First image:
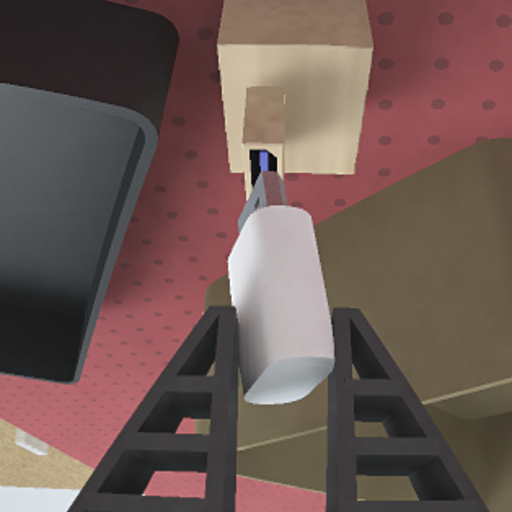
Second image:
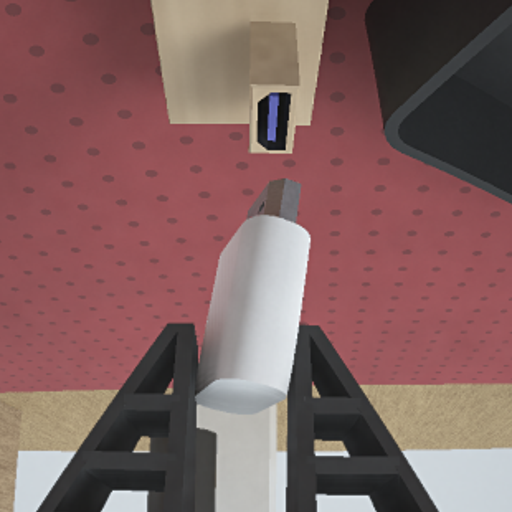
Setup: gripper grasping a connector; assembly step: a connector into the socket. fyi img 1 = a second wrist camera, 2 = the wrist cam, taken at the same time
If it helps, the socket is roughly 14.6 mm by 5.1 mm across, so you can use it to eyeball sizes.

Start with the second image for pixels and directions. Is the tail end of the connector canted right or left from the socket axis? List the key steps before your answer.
Tip at [271, 199]
30 mm back along its center line: [241, 371]
If it were straight, that would be at [271, 374]
The difference has a component of 30.1 px left
At about 6.97 px/mm, that's 30.1 / 6.97 = 4.3 mm
Its tail end leans asin(4.3 / 30) = 8° that way, so its tip points right
Answer: left

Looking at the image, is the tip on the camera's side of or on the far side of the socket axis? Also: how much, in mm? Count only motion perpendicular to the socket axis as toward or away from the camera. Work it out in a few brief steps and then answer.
The second image: tip at [271, 199], socket at [272, 122]
The first image: tip at [261, 197], socket at [264, 175]
Let g be the gap along the axis, d the offset away from the second image's camera, and s the offset to the right in the second image
s ≈ -0.4 mm
In the second image it looks 12.8 mm out along the axis: 0.74 g + 0.67 d = 12.8
In the first image it looks 3.8 mm out along the axis: 0.75 g - 0.66 d + 0.07 s = 3.8
Solving: g = 11.1 mm, d = 6.8 mm
Answer: 6.8 mm to the far side

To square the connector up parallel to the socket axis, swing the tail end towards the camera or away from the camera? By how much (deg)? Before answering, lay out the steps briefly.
If it were straight, the connector would be seen about 55° from end-on
It's seen about 55° from end-on
Its tail end leans 55 - 55 = 0°
Answer: 0 degrees

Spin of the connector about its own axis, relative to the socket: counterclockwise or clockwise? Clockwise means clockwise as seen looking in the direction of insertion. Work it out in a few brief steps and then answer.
Across its tip, its midline runs from [258, 195] to [283, 204]
Matched to the socket, that would run from [257, 197] to [284, 201]
So it's rolled about 19° clockwise
Answer: clockwise
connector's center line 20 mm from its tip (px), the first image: [276, 297]
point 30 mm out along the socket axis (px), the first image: [258, 312]
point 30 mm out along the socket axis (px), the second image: [274, 284]
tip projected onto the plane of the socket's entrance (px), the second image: [270, 148]
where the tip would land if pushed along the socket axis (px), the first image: [263, 151]

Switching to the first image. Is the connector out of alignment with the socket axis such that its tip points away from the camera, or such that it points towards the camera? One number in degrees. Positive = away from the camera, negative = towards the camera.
0

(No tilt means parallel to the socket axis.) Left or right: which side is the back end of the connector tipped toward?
Right
